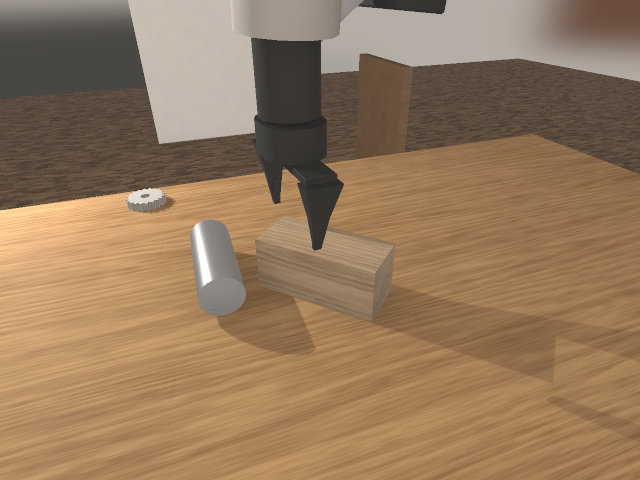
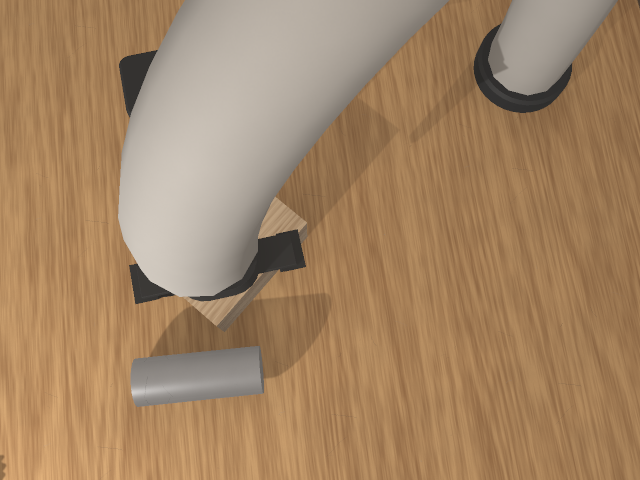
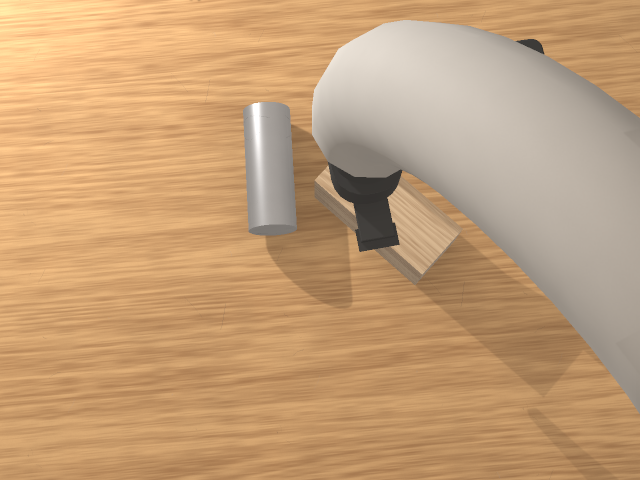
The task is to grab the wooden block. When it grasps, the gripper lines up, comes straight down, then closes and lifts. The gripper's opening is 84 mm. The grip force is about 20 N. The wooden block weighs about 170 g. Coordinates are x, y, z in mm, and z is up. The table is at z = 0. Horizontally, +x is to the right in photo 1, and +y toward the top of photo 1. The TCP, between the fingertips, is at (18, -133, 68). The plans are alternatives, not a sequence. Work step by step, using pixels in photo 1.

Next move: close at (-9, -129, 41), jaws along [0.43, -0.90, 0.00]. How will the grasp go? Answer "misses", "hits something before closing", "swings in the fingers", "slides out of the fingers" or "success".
Open fingertips: (251, 227) and (282, 273)
Their height above the table: 41 mm
Way in: clear.
The fingers overlap it by 11 mm from their tips.
They meet a corner or a slope.
That's too steep for friction to hold.
Answer: slides out of the fingers

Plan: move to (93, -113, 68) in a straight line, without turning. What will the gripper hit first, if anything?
Path of the gripper's tip: (294, 223) to (379, 211)
Height above the table: 68 mm to 68 mm
Nothing is in the way.
Answer: Nothing

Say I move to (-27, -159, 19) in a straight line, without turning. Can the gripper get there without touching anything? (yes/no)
Path of the gripper's tip: (294, 223) to (243, 288)
Height above the table: 68 mm to 19 mm
After 61 mm, a finger hits the solid steel rod at (233, 252).
Answer: no

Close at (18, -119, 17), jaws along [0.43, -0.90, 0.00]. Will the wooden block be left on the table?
Open fingertips: (281, 242) and (316, 288)
Their height above the table: 17 mm
Way in: a finger hits the wooden block at (319, 256).
Answer: Yes

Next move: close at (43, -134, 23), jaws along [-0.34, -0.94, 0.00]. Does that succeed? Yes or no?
Open fingertips: (307, 294) and (338, 243)
Their height above the table: 23 mm
Way in: clear.
The fingers overlap it by 28 mm from their tips.
Width at the pads: 49 mm
Once gripped, the pads press on it about 10° from head-on.
Weight: about 170 g
Center of mass: (324, 265), 2 mm horizontally from the middle of where it's gripped
The pads can hold that.
Answer: Yes

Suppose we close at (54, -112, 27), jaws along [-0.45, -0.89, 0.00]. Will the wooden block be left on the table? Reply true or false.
Open fingertips: (315, 273) and (352, 230)
Their height above the table: 27 mm
Way in: a finger hits the wooden block at (310, 251).
Answer: true
